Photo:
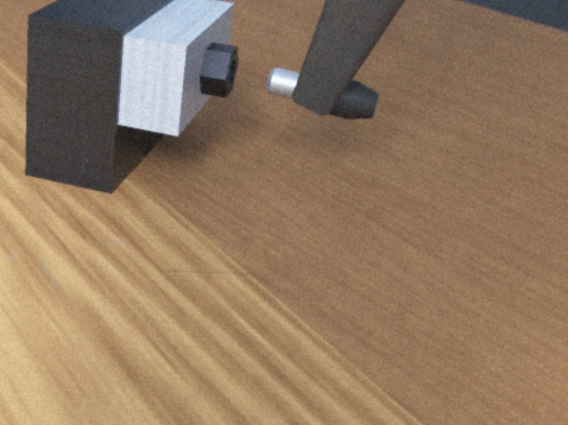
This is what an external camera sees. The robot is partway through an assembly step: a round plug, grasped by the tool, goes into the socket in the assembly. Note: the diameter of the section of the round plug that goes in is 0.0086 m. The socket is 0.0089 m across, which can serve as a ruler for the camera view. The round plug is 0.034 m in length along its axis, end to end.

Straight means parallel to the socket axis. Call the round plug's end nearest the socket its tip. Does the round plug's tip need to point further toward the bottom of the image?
Yes

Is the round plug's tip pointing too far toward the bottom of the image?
No

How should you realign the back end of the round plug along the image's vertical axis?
Tilt it up

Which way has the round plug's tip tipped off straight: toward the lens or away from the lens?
Toward the lens, by 4.2°.
